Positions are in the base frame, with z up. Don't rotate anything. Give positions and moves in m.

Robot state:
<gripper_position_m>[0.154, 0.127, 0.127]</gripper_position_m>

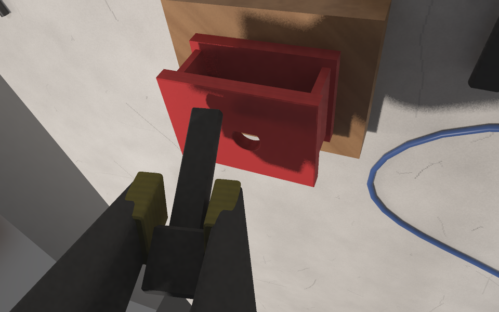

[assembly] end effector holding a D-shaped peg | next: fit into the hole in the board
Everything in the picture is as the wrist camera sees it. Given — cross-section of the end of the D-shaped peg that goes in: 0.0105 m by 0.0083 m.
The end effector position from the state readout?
[0.154, 0.127, 0.127]
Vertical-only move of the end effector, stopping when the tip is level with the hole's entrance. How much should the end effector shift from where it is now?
[0.000, 0.000, -0.006]
